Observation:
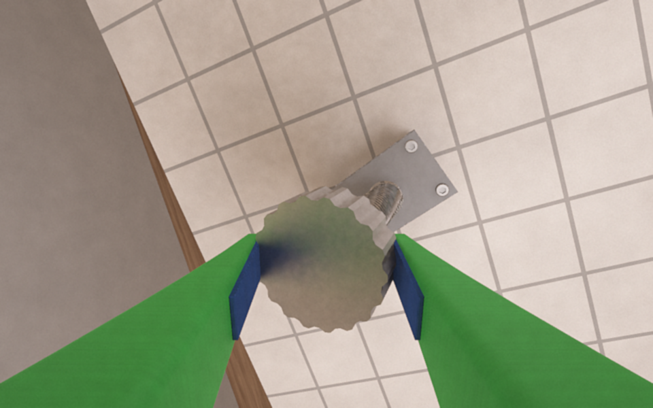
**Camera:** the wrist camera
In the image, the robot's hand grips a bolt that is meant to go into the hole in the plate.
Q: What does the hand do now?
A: Swing the bolt's back end 11 degrees right, pivoting on its tip. Shift the bolt 1.3 mm left and 1.6 mm down in the image. Then slide it straight in.

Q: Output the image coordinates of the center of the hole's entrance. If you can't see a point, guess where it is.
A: (385, 196)

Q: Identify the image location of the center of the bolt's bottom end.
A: (387, 198)

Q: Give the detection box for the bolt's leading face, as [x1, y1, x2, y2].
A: [372, 183, 402, 212]

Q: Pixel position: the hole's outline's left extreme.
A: (368, 196)

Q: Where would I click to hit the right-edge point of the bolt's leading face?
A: (402, 199)

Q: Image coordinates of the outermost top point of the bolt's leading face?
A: (388, 183)

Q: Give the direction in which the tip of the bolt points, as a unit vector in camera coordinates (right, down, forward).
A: [0.38, -0.23, 0.90]

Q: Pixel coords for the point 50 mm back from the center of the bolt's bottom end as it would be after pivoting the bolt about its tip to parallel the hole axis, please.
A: (384, 233)

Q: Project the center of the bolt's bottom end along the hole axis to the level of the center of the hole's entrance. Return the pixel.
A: (387, 194)
